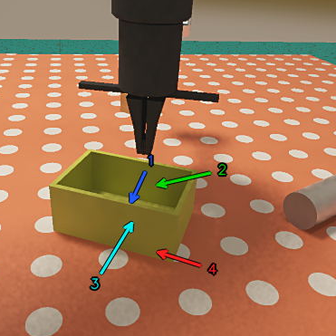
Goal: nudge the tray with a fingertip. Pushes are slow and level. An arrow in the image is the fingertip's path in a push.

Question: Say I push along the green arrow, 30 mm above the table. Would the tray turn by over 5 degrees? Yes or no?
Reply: Yes
